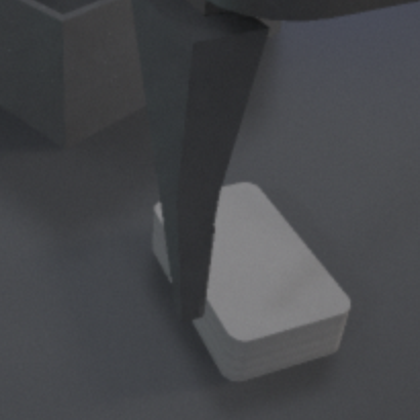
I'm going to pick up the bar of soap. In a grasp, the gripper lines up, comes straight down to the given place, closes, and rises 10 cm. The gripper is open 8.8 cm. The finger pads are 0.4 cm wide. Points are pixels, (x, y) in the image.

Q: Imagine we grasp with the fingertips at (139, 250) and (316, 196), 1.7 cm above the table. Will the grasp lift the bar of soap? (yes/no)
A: yes
